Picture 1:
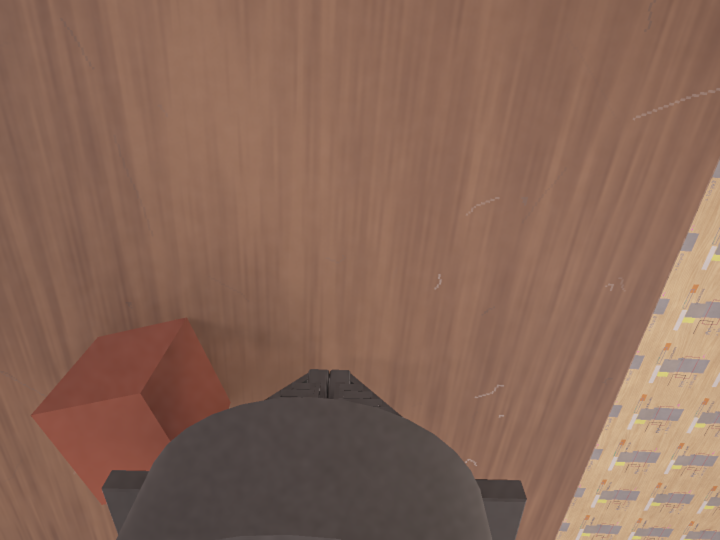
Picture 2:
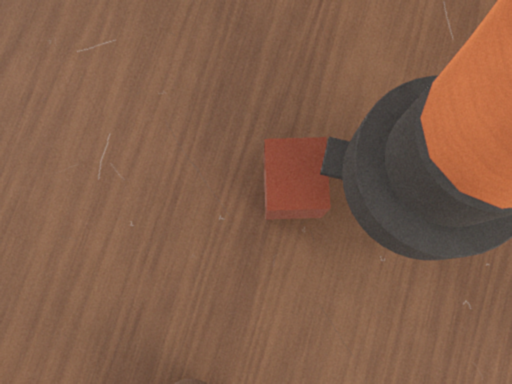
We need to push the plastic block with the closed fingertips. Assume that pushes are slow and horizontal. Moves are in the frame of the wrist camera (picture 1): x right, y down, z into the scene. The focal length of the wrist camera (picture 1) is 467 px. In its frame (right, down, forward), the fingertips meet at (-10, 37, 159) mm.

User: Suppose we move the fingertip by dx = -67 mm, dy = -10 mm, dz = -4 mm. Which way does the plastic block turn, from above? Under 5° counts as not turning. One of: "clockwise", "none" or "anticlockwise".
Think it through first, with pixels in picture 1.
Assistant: The push goes from (329, 378) to (128, 350).
In picture 1, it goes mostly left.
The center of mass is at (145, 407). Projected to the push's height, it's at (156, 389).
The push's line passes above the center of mass.
Pushing left, above the center of mass, turns it counterclockwise.
Answer: anticlockwise

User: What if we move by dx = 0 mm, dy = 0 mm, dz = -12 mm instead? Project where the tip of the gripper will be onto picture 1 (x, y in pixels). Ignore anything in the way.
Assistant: (327, 387)
